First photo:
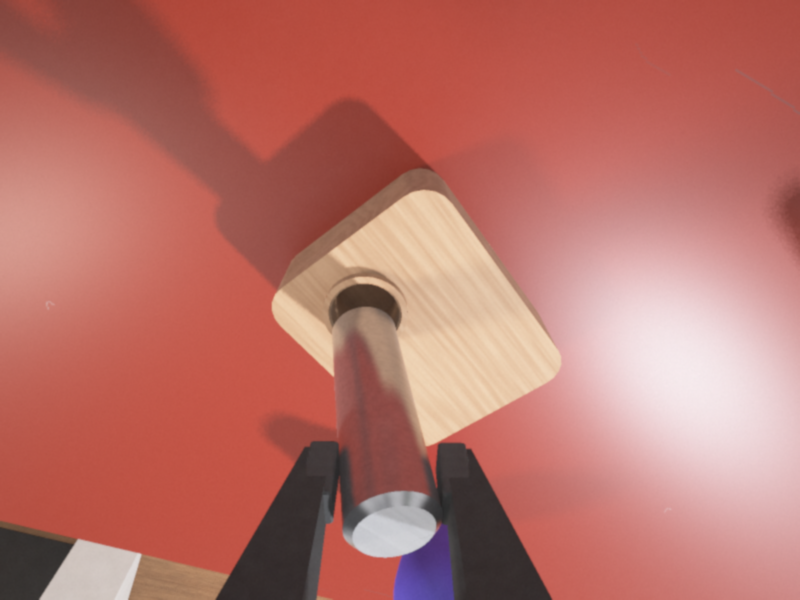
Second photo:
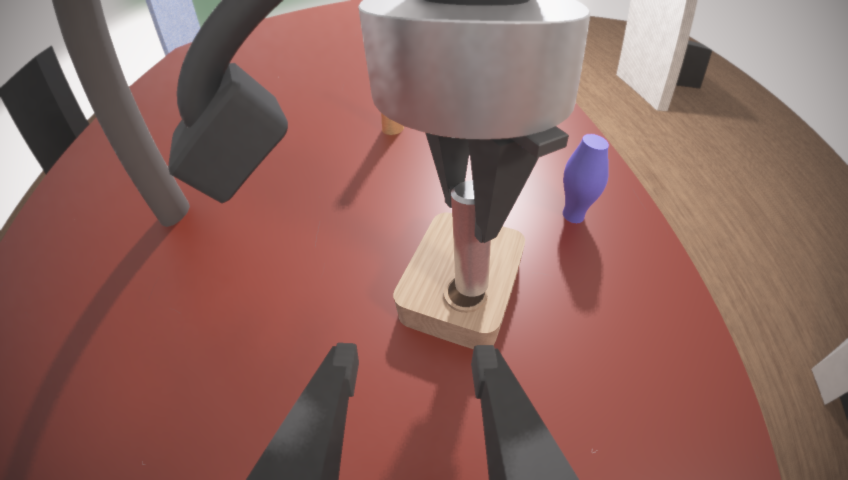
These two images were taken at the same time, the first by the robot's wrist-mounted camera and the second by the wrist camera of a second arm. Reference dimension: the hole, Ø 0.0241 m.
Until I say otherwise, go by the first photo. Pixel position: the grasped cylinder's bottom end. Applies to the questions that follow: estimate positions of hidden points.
(363, 330)
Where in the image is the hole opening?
(365, 315)
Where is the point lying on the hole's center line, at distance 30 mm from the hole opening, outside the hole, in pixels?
(359, 367)
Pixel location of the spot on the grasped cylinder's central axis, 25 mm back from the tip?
(370, 378)
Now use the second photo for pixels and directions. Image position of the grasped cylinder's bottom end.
(471, 285)
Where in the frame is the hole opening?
(465, 290)
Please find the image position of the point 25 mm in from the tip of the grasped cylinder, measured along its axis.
(472, 258)
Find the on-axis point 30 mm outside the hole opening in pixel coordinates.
(467, 263)
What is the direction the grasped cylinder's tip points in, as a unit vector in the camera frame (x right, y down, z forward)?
[0.09, 0.76, 0.65]
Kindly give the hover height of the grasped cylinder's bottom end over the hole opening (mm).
3.4 mm
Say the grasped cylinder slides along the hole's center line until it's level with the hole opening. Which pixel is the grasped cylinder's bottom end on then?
(471, 288)
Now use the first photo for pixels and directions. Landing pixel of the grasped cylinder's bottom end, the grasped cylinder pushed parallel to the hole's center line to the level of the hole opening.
(364, 325)
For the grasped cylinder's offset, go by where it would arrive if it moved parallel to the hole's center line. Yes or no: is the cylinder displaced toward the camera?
No
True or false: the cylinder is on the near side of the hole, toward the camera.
False
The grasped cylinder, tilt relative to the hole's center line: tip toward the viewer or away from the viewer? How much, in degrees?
Toward, 2°
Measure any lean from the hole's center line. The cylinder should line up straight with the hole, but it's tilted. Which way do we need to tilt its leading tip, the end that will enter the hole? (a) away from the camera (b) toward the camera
a
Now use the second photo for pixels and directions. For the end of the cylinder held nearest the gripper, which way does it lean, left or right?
left
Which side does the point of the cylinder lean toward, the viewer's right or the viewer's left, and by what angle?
The viewer's right, 3°
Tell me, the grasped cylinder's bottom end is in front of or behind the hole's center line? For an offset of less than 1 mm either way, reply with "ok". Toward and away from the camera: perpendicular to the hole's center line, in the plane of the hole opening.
Behind
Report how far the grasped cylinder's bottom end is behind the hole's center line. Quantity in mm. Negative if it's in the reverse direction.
2.2
